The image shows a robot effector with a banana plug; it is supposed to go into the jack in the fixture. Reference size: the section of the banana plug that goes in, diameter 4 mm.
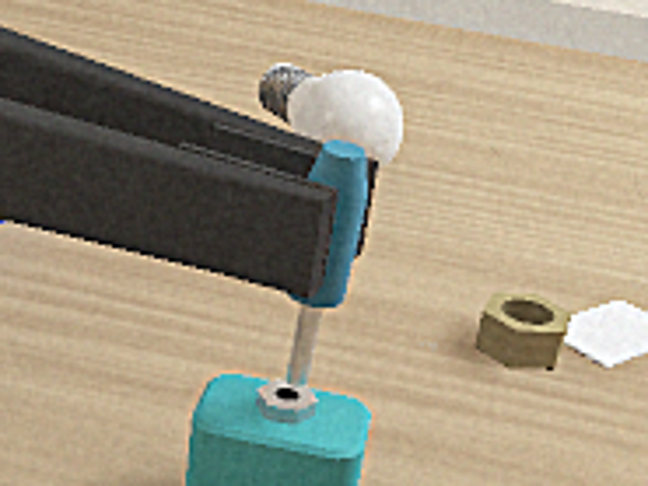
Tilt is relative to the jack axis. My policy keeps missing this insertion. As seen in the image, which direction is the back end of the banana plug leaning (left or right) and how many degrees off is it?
Right, 2.9 degrees
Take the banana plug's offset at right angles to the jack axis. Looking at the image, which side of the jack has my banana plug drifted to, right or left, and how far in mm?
Right, 1.2 mm
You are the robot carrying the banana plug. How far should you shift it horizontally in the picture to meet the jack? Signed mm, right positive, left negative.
-1.2 mm
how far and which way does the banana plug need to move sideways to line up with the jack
1.2 mm left
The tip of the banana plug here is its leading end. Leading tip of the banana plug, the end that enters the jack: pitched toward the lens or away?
Away
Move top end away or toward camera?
away
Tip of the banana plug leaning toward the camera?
No
